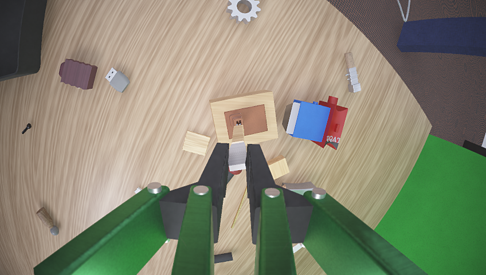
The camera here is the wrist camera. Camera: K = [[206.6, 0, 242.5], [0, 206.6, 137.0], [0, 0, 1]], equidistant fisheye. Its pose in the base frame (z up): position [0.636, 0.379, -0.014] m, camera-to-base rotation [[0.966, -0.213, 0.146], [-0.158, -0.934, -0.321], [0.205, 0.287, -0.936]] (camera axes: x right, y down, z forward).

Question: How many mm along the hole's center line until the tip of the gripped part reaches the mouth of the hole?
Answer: Can't tell exactly at this size: about 0 to 19 mm. A closer look would settle it.
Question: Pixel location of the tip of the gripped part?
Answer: [238, 125]
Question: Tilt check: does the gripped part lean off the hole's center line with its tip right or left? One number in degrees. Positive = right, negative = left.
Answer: +11
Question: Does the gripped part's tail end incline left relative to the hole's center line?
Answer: yes
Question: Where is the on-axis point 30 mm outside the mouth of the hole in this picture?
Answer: [245, 131]
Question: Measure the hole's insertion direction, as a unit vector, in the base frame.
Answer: [0.00, 0.00, -1.00]
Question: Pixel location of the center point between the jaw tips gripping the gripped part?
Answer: [237, 157]
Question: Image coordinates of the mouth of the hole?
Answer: [238, 123]
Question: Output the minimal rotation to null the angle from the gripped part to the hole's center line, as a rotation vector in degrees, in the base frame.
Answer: [2, 11, 0]
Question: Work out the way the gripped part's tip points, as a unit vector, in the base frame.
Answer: [0.19, -0.04, -0.98]
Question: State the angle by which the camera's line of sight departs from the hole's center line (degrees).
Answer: 17°
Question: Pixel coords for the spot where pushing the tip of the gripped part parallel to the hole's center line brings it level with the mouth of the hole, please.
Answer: [237, 124]
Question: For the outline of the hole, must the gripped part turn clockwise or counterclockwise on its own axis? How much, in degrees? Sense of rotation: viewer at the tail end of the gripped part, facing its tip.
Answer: Can't tell exactly from this view: probably between 16° clockwise and 39° counterclockwise. A closer look or another angle would help.
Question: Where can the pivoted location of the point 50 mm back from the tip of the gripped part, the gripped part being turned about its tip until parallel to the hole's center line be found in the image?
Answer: [252, 143]
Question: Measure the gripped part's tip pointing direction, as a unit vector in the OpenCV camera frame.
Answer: [-0.01, -0.29, 0.96]
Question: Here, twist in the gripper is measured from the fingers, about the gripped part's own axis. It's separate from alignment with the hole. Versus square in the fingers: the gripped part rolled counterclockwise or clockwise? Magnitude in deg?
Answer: Hard to tell from this view: somewhere between 16° clockwise and 39° counterclockwise. I'd look again from closer, or from another side.
